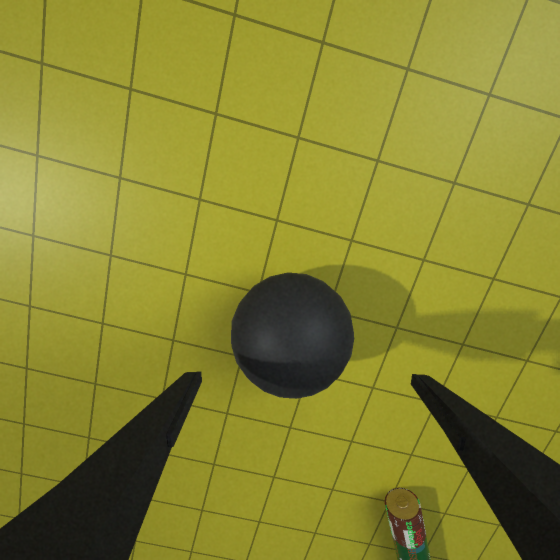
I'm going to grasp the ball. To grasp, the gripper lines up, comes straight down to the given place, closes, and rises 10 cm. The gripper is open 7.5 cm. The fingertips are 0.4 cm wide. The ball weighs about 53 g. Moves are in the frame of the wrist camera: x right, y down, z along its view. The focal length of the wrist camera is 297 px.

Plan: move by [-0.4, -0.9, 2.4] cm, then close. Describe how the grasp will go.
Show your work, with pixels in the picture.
Open fingertips: [206, 338] and [376, 340]
Their height above the table: 3.3 cm
Way in: clear.
The fingers overlap it by 2.2 cm from their tips.
Width at the pads: 5.3 cm
Once gripped, the pads press on it about 10° from head-on.
Weight: about 53 g
Center of mass: [291, 333], 0.1 cm horizontally from the middle of where it's gripped
The pads can hold that.
Answer: It's held firmly, and lifts cleanly.

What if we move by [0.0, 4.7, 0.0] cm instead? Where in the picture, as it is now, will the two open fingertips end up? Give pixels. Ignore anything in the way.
[202, 504] and [410, 507]

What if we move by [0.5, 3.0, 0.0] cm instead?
[215, 458] and [423, 461]
